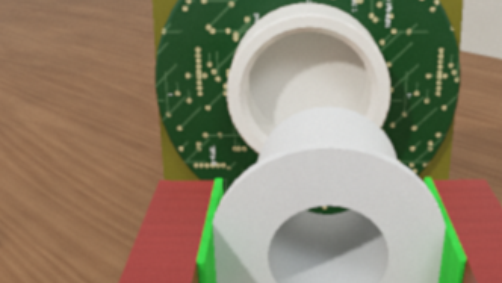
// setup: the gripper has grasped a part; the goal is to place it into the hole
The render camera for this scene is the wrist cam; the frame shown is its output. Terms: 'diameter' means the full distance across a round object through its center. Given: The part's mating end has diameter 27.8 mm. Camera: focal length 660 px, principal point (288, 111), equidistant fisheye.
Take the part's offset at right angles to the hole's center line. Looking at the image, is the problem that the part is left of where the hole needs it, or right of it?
It's right of it.
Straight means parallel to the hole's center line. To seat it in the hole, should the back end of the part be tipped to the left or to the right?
right
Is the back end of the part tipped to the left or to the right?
left
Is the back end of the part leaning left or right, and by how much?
Left, 3°
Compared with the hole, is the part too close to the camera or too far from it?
Too far
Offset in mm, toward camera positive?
-5.1 mm
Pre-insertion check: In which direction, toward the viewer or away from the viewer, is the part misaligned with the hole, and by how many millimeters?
Away from the viewer, 5.1 mm
